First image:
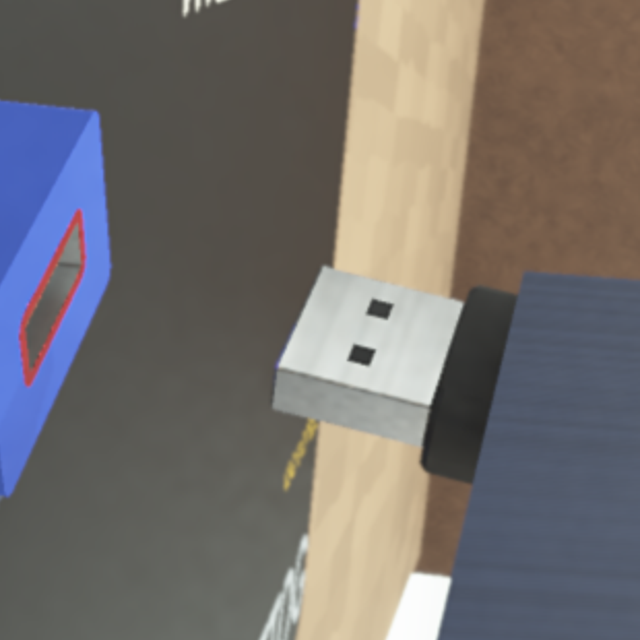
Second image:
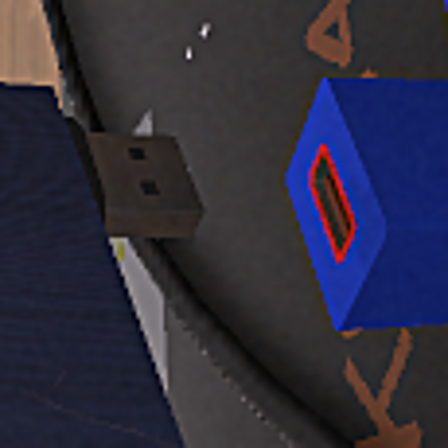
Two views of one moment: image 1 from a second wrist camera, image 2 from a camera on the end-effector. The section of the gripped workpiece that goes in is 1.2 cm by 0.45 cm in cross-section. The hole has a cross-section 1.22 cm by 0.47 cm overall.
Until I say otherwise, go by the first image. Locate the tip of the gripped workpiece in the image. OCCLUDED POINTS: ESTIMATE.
[295, 334]

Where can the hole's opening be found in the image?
[54, 294]

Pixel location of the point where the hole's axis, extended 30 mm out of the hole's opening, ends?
[446, 337]

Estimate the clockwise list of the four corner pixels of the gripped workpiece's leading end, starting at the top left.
[321, 263], [315, 305], [268, 409], [274, 366]

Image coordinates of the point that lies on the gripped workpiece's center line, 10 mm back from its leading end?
[421, 366]

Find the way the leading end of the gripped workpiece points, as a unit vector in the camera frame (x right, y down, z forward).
[-0.97, -0.25, 0.01]

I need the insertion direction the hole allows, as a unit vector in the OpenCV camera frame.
[-0.99, -0.11, -0.01]

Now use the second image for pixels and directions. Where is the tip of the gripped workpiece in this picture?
[184, 185]

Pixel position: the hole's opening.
[331, 202]

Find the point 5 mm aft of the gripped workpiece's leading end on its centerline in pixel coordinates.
[143, 185]

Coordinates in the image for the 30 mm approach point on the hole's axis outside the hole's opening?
[79, 201]

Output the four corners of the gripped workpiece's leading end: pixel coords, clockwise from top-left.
[175, 134], [206, 211], [193, 239], [163, 162]

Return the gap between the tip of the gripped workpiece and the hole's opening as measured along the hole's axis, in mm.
18.3

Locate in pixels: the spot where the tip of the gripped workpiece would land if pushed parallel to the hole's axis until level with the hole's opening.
[335, 185]

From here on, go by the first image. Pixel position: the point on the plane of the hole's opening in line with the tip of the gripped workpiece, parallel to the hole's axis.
[59, 308]

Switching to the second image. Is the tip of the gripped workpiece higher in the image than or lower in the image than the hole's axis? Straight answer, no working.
higher

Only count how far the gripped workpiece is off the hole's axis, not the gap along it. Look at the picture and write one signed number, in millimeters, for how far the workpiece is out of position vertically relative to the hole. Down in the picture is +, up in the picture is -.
-1.9 mm

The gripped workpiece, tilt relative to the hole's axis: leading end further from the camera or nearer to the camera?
further

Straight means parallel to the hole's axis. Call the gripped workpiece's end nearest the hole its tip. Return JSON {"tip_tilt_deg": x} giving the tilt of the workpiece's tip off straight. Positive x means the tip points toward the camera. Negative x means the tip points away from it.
{"tip_tilt_deg": -8}

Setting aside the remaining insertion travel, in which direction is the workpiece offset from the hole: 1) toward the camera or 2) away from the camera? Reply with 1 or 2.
1

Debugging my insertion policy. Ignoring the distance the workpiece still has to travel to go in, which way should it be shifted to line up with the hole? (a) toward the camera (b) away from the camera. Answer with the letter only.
b
